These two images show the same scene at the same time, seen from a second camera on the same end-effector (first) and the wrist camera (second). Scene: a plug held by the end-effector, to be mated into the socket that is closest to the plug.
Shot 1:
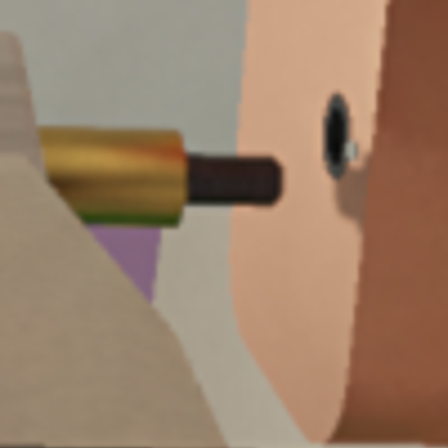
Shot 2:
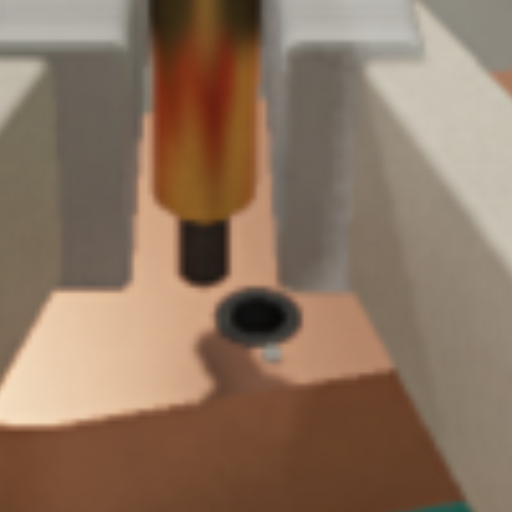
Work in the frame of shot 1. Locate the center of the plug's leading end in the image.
x=280, y=181
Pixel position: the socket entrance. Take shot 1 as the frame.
x=336, y=136
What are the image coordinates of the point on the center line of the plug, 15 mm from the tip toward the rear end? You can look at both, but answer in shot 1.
x=137, y=177
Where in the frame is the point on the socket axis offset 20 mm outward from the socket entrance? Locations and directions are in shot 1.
x=142, y=131
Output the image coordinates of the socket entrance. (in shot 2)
x=257, y=316
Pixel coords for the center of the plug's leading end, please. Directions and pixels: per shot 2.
x=203, y=276
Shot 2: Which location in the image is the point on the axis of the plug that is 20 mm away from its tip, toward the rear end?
x=204, y=111
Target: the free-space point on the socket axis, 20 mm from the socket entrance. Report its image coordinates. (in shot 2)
x=262, y=157
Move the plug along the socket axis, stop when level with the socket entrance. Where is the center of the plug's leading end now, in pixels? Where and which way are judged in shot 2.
x=203, y=313
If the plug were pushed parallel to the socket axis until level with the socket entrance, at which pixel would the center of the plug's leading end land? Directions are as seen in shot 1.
x=326, y=182
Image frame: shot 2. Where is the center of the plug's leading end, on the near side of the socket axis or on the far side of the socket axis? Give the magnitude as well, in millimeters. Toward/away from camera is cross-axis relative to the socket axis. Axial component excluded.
0.3 mm to the far side
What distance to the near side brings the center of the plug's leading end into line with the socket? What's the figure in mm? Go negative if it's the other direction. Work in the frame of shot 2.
+0.3
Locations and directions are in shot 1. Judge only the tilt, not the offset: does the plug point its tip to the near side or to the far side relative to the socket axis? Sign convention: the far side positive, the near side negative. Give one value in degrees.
0
